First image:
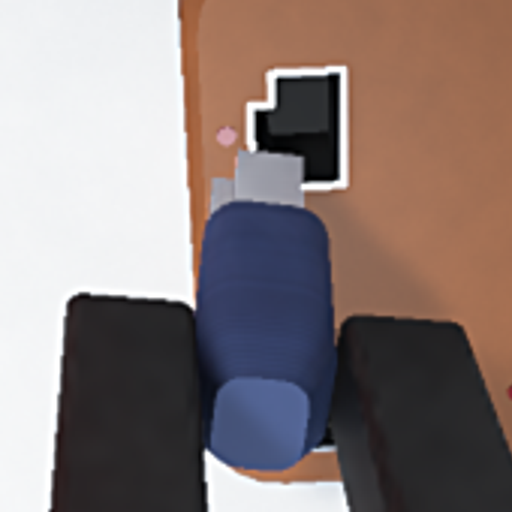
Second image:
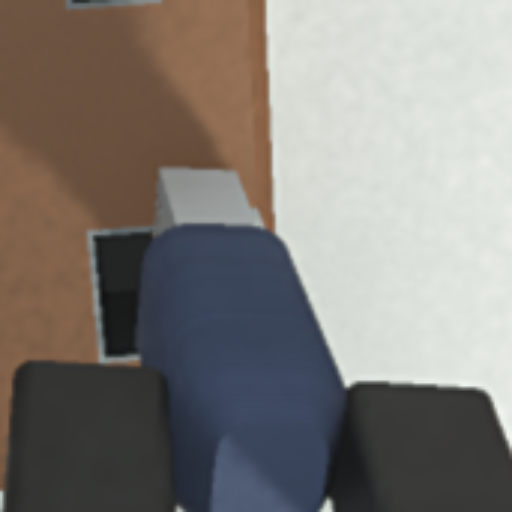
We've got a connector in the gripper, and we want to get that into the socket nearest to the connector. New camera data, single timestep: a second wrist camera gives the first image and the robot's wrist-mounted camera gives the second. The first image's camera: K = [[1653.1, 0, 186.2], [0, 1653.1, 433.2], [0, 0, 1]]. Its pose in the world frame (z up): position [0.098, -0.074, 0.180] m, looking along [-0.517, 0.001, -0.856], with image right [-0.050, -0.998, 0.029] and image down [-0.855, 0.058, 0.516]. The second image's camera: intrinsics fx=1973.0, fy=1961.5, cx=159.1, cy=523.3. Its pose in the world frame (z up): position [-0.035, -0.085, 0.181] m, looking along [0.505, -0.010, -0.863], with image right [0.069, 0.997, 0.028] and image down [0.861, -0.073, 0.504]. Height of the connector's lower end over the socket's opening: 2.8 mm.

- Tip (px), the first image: (263, 204)
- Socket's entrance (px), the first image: (308, 130)
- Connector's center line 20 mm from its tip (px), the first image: (261, 288)
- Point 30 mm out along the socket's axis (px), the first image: (339, 252)
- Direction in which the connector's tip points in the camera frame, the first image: [0.05, -0.52, 0.86]
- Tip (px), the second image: (191, 231)
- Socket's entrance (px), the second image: (137, 294)
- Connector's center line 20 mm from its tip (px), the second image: (220, 326)
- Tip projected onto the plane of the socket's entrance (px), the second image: (189, 219)
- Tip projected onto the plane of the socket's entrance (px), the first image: (261, 193)
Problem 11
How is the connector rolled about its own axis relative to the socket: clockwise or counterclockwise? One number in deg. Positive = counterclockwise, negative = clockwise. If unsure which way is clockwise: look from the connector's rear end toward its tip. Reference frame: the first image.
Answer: -9
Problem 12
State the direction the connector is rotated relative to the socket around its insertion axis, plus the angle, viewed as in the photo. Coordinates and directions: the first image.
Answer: clockwise, 9°
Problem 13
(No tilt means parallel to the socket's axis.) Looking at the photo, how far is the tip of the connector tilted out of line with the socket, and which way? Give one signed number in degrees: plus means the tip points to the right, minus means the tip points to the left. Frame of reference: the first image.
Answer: 4°
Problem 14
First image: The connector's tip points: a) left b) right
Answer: b
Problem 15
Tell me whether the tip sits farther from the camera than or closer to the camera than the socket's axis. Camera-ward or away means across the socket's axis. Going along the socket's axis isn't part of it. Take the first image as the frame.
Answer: Farther
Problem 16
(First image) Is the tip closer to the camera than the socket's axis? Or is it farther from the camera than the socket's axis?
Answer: Farther
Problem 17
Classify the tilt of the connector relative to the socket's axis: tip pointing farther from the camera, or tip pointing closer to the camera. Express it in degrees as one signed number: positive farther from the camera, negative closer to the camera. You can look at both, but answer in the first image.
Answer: 1
